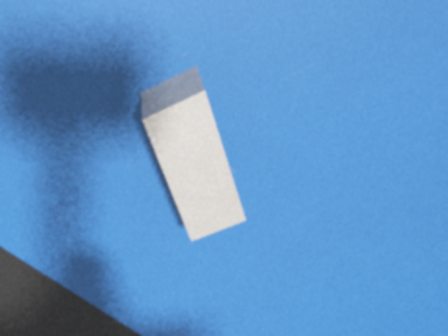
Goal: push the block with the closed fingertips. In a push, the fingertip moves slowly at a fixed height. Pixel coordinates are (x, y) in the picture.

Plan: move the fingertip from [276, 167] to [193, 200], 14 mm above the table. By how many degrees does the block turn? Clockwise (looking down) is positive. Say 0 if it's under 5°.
47
